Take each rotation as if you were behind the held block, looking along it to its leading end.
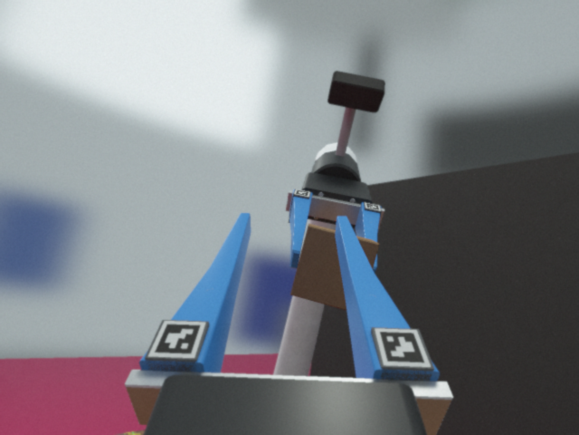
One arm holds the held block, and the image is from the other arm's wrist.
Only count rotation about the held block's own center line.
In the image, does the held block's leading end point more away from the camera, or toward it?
Toward
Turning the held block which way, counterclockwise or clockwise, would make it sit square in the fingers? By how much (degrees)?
3.2° clockwise
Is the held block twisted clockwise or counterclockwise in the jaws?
Counterclockwise
